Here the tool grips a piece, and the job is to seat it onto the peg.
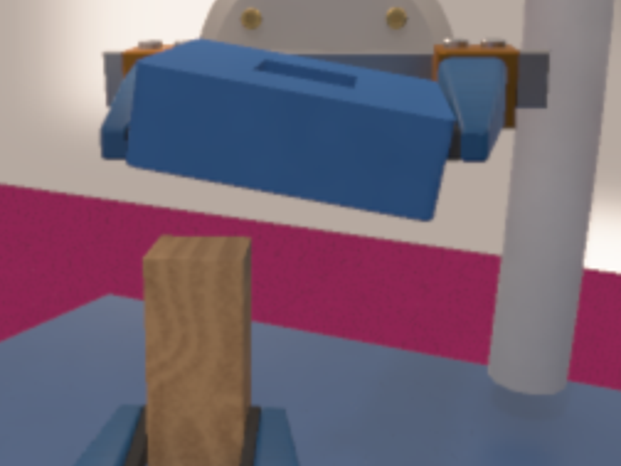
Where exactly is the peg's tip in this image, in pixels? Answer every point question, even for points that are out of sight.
(200, 247)
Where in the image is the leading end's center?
(292, 162)
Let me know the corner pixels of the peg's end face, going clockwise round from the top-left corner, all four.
(161, 235), (251, 237), (242, 260), (143, 258)
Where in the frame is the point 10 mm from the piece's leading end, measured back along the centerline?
(302, 103)
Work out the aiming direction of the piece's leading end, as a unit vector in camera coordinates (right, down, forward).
[-0.17, 0.95, 0.26]
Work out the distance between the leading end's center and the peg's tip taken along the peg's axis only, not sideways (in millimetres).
13 mm
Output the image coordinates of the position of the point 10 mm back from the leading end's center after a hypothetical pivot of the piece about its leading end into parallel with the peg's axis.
(292, 101)
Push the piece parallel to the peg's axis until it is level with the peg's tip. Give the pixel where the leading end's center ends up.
(291, 240)
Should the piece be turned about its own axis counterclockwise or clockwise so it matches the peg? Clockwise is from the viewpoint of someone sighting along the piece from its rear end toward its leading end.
counterclockwise
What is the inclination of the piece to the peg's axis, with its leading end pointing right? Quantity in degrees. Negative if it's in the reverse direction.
-8.7
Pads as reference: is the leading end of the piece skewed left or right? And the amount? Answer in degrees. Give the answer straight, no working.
left, 10.4°
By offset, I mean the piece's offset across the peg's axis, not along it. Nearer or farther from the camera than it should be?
farther
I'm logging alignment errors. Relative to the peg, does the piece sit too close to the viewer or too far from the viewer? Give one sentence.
It sits too far from the viewer.
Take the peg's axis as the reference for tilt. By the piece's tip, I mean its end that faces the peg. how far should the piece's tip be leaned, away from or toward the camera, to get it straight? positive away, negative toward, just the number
-4.9°
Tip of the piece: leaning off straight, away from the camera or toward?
Away
